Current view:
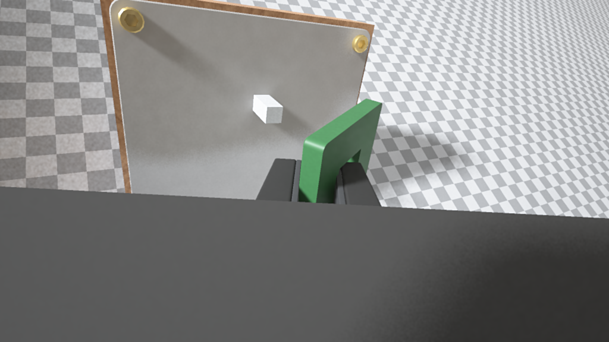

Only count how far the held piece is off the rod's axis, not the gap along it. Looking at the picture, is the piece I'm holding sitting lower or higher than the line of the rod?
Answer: lower

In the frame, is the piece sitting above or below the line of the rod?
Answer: Below

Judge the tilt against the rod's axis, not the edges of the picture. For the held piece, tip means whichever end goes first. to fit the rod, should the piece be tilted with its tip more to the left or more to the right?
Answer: right

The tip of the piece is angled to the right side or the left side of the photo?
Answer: It is angled to the left side.

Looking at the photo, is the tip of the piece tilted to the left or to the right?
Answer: To the left.

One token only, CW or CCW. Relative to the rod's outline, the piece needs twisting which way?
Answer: CW

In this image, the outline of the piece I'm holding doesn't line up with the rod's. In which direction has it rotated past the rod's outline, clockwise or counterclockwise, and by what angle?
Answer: Counterclockwise, 6°.
